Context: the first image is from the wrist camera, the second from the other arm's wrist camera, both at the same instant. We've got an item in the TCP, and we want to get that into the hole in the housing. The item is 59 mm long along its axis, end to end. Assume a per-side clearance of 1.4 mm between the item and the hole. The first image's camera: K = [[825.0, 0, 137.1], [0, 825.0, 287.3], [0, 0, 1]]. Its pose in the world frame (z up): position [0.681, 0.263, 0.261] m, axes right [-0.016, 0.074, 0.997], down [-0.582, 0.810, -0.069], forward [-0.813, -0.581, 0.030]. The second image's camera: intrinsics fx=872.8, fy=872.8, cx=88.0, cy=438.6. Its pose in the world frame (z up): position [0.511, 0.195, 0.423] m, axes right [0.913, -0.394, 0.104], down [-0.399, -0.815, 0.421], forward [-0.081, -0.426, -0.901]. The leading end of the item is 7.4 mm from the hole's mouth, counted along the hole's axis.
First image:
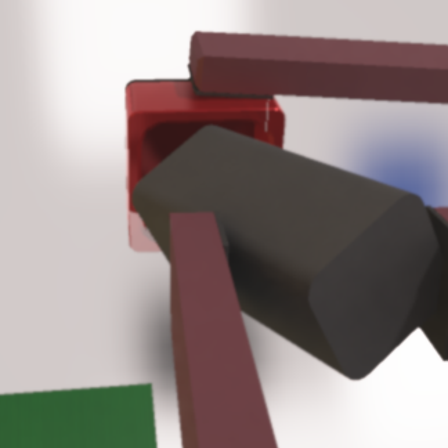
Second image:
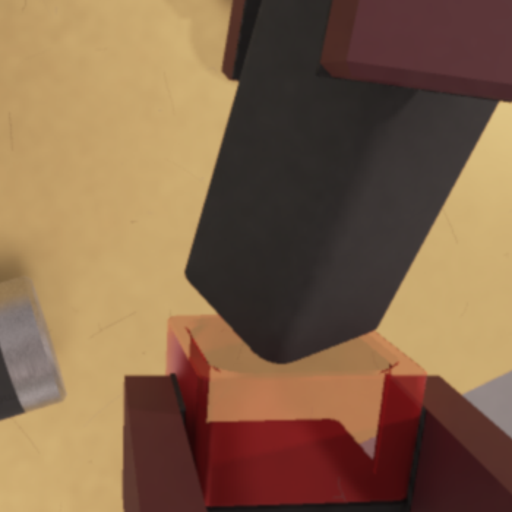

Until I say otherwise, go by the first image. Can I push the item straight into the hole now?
No. Swing the item's rear end 28° to the left, pivoting on its tip. Turn it 29° clockwise, as seen from its rear end. Move the item 2.8 mm to the right. Then guide it straight in.
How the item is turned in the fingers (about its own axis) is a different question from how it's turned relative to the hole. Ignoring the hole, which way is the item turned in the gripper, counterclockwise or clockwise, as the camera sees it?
It's turned counterclockwise in the gripper.
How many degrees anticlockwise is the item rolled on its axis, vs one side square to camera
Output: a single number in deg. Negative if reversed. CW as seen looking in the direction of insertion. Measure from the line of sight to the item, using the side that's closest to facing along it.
-29
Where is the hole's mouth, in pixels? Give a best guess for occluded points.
(204, 184)
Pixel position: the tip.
(196, 199)
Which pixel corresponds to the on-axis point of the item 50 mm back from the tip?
(346, 272)
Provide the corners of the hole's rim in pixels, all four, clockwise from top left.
(141, 125), (271, 122), (262, 238), (142, 241)
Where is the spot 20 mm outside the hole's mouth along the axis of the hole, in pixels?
(214, 221)
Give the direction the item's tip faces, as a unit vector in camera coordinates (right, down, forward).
[-0.49, -0.35, 0.80]
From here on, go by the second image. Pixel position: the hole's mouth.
(285, 341)
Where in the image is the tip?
(281, 295)
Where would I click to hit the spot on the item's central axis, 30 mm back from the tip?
(345, 139)
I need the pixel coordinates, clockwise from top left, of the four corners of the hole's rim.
(185, 319), (341, 316), (404, 367), (218, 372)
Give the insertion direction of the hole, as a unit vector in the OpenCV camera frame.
[0.00, 0.92, 0.40]
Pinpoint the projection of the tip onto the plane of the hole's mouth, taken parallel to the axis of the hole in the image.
(277, 337)
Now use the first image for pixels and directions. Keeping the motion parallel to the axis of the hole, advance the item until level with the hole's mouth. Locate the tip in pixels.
(193, 186)
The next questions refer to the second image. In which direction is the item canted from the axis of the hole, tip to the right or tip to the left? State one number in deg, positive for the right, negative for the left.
-14
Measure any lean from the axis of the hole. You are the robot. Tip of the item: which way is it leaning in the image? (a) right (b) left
b
